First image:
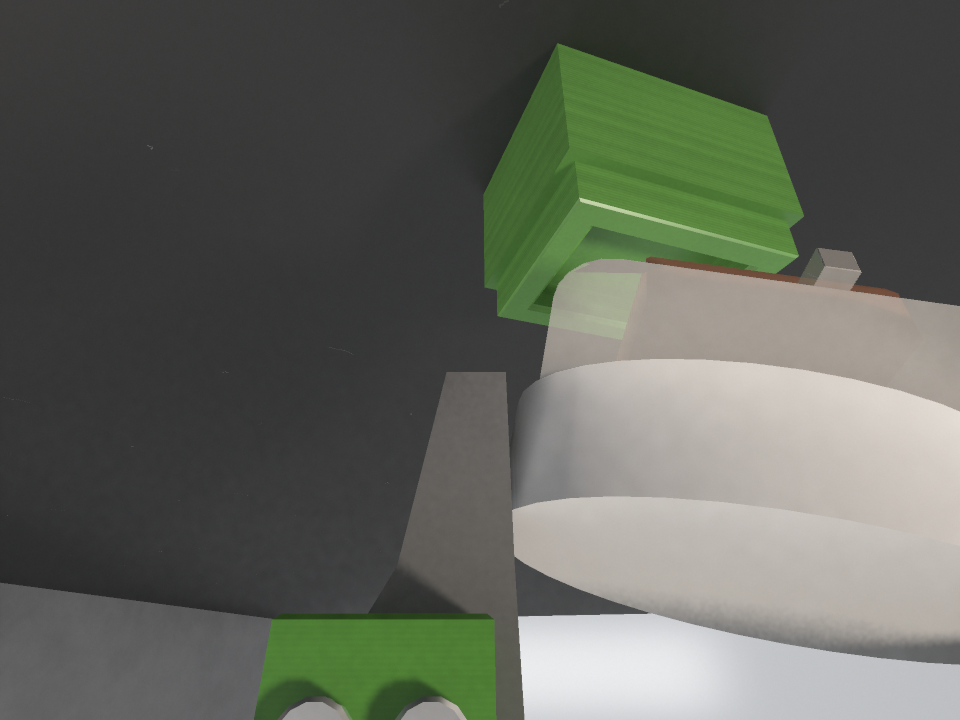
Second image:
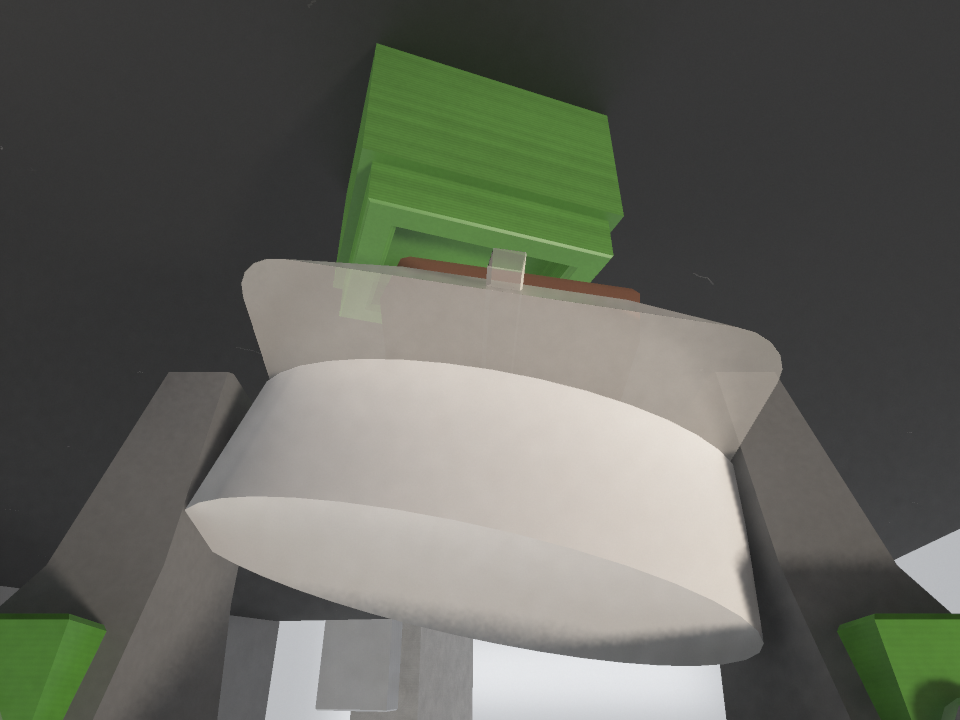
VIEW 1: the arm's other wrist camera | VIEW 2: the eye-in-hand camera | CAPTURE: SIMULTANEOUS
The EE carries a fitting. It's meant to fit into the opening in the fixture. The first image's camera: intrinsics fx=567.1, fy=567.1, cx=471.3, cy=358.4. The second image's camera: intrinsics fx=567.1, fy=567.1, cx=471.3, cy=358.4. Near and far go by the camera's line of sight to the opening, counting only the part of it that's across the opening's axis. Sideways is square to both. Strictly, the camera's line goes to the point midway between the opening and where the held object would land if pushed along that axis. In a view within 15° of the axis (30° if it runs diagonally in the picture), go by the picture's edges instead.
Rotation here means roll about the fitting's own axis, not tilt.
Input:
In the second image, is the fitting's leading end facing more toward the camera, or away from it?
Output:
away
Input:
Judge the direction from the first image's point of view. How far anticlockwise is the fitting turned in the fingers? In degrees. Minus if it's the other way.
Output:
-2
